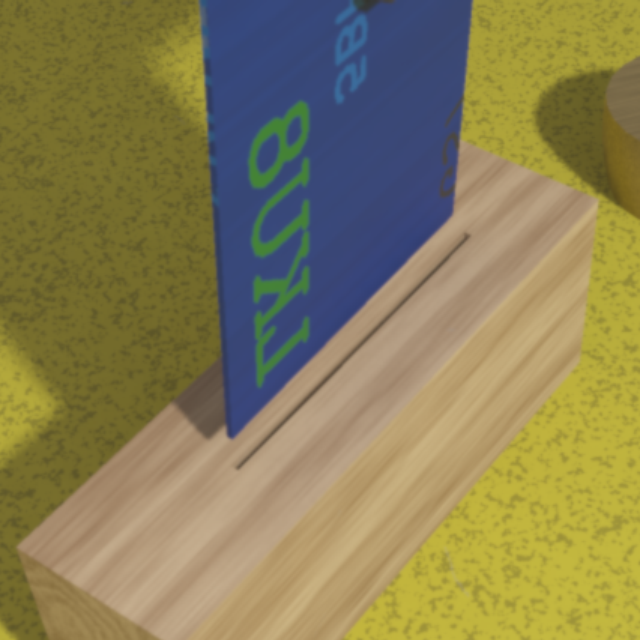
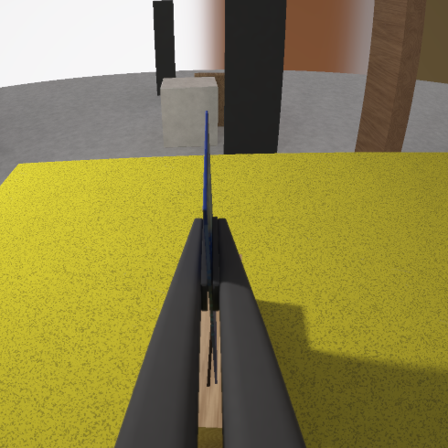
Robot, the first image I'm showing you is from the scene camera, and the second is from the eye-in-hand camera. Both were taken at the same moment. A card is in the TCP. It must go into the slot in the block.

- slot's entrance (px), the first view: (359, 342)
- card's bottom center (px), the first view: (348, 318)
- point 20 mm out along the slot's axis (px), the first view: (354, 234)
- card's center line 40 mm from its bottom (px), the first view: (355, 69)
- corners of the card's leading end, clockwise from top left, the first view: (442, 219), (448, 221), (239, 434), (233, 431)
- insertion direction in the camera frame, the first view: [0.00, 0.64, 0.77]
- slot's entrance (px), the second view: (211, 332)
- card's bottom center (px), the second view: (215, 327)
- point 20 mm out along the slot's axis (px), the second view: (211, 304)
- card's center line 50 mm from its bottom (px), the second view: (211, 245)
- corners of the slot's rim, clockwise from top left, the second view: (212, 289), (215, 289), (210, 384), (206, 384)
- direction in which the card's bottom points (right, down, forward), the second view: [0.04, 0.83, 0.55]
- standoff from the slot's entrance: 0.4 cm
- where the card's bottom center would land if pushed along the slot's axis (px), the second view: (215, 332)
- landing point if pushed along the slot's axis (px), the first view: (349, 337)
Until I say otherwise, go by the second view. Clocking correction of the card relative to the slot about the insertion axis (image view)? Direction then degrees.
CW 3 deg
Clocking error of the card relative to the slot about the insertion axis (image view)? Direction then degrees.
CCW 3 deg
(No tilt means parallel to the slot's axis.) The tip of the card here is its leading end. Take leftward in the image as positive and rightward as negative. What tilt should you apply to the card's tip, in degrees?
2°
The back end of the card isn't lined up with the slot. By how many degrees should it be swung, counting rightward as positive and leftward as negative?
+2°
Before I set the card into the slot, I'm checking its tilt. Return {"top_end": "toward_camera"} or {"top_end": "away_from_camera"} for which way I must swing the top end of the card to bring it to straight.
{"top_end": "away_from_camera"}
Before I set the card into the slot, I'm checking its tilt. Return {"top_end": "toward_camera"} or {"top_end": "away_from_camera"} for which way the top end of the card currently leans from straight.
{"top_end": "toward_camera"}
